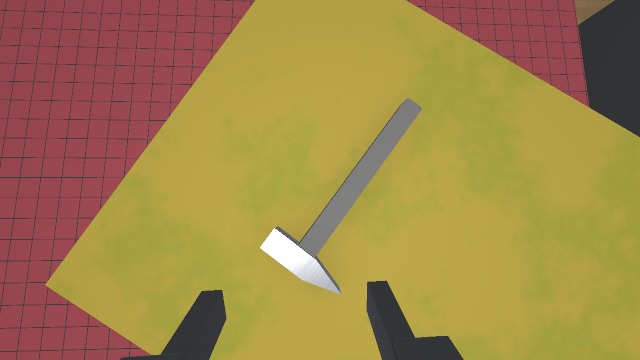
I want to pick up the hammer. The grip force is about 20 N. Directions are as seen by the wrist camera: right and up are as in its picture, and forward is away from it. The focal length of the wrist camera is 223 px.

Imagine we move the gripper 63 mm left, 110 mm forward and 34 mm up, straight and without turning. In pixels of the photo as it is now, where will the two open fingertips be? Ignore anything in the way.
[209, 210] and [283, 207]

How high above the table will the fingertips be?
-20 mm

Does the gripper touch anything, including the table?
Yes.

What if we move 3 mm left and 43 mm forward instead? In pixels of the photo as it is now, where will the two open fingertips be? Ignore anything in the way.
[246, 270] and [350, 265]

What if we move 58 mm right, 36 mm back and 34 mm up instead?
[340, 266] and [538, 255]

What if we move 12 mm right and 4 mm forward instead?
[249, 298] and [385, 291]

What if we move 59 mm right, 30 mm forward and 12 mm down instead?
[333, 296] and [444, 290]
